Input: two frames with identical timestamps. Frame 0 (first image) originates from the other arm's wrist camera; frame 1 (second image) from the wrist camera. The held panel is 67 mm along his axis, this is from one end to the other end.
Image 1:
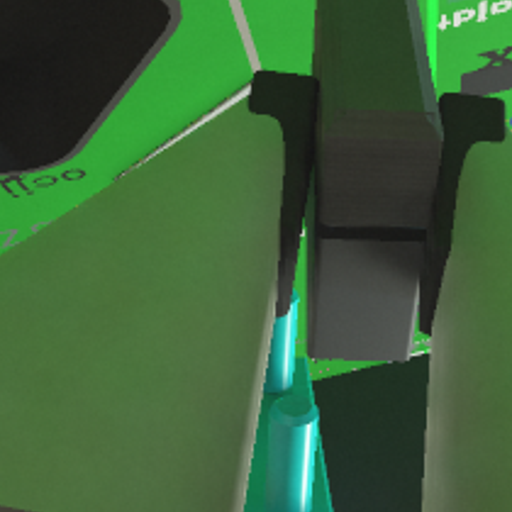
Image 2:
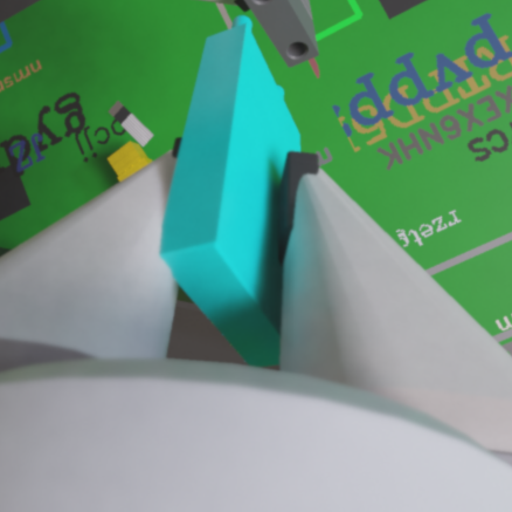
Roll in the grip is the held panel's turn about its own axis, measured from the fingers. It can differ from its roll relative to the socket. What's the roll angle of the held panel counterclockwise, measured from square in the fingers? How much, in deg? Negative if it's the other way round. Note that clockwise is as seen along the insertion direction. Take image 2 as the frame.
30
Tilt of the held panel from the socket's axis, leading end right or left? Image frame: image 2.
right
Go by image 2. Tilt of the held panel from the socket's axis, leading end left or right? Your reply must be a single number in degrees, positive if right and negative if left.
5
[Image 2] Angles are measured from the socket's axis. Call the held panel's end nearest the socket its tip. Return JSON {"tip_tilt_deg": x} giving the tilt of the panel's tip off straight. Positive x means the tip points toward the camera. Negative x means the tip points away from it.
{"tip_tilt_deg": -10}
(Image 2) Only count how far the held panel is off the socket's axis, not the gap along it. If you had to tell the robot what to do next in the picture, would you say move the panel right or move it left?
I'd say move it right.
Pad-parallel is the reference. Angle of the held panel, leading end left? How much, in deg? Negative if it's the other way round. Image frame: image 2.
0
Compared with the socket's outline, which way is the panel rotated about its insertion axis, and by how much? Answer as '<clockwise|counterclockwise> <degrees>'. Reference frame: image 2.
clockwise 5
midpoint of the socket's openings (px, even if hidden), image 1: (352, 248)
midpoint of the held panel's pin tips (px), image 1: (285, 342)
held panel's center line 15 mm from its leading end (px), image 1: (277, 467)
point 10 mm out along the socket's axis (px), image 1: (344, 326)
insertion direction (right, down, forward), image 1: [0.08, -0.84, -0.54]
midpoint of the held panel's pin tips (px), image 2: (259, 58)
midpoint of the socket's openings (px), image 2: (280, 23)
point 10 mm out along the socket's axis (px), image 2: (284, 51)
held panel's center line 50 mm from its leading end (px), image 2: (244, 222)
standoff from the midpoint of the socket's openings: 10.8 mm
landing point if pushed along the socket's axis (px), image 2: (256, 28)
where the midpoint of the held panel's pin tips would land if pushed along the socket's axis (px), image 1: (291, 258)
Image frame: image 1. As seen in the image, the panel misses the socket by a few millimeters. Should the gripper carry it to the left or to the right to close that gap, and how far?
To the right, 5.6 mm
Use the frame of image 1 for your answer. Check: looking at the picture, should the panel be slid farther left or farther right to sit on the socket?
Farther right
